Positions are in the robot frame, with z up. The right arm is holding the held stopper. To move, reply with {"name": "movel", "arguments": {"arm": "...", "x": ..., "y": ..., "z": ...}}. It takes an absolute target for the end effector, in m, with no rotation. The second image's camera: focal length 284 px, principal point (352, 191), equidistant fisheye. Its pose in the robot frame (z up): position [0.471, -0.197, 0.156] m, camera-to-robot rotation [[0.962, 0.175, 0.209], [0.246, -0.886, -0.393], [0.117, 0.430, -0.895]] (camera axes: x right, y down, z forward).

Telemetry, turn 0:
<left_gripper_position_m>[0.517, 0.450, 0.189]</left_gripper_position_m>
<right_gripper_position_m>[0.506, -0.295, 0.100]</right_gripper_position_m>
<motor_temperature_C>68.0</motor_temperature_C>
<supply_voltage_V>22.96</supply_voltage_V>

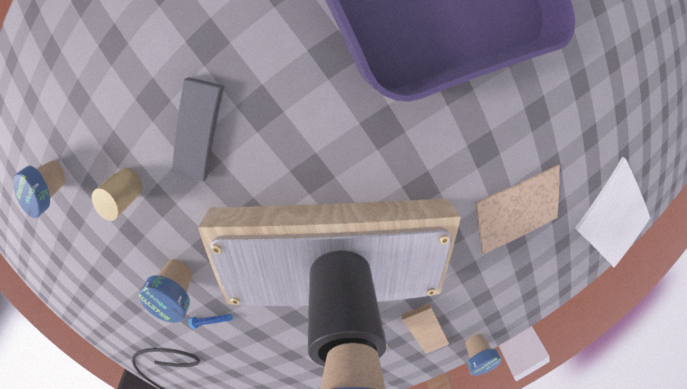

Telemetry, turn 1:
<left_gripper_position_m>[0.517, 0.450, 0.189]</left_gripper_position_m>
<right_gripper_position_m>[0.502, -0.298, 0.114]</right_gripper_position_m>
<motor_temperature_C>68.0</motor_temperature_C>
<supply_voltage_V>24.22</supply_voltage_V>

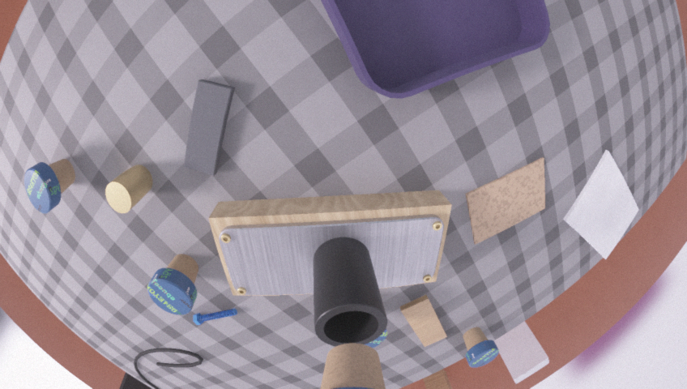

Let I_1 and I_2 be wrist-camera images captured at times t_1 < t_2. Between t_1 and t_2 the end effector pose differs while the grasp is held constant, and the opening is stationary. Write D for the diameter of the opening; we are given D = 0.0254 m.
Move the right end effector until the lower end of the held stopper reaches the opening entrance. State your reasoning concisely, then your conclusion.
Now at [0.502, -0.298, 0.114]
Move by [0.002, -0.001, -0.018]
x: 0.502 + 0.002 = 0.504
y: -0.298 - 0.001 = -0.299
z: 0.114 - 0.018 = 0.096
So: {"name": "movel", "arguments": {"arm": "right", "x": 0.504, "y": -0.299, "z": 0.096}}

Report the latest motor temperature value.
68.0 C
